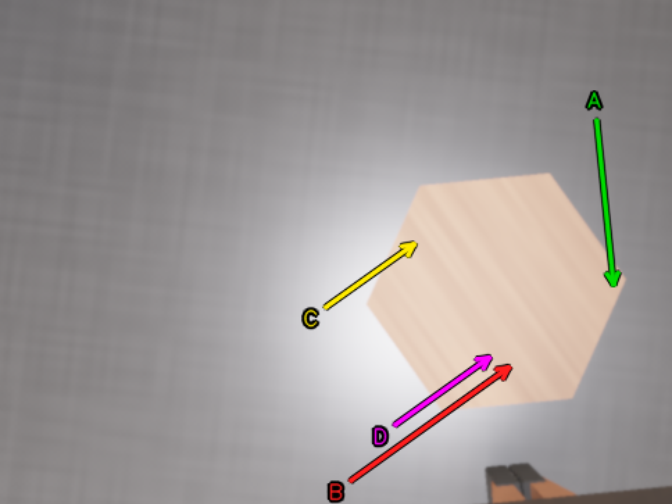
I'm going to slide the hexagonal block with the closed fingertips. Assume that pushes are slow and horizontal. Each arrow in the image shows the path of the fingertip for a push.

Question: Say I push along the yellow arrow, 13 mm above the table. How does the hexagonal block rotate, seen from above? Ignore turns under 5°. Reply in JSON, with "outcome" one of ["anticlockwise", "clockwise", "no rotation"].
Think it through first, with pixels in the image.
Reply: The push goes from (325, 307) to (413, 244).
In the image, it goes mostly right.
The center of mass is at (492, 292).
The push's line passes above the center of mass.
Pushing right, above the center of mass, turns it clockwise.
Answer: {"outcome": "clockwise"}
